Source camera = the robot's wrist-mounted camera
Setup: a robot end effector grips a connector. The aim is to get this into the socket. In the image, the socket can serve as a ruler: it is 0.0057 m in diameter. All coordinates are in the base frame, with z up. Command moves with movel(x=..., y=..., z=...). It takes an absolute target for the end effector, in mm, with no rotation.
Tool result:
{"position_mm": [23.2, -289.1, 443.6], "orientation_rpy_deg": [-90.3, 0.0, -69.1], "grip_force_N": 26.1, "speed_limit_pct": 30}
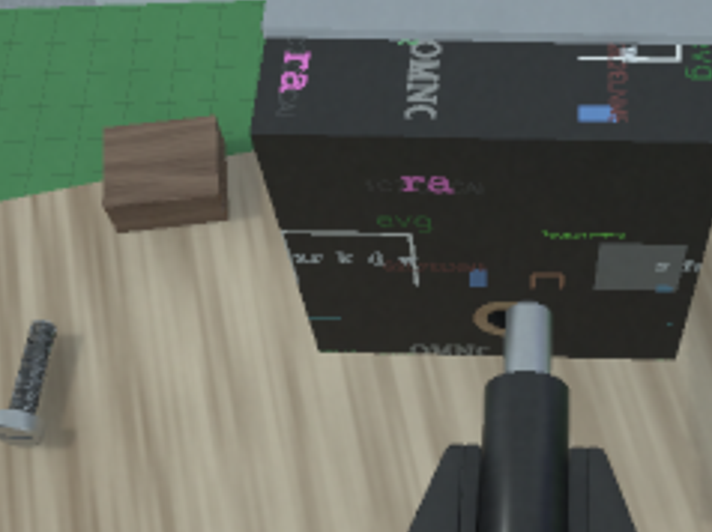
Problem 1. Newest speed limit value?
30%
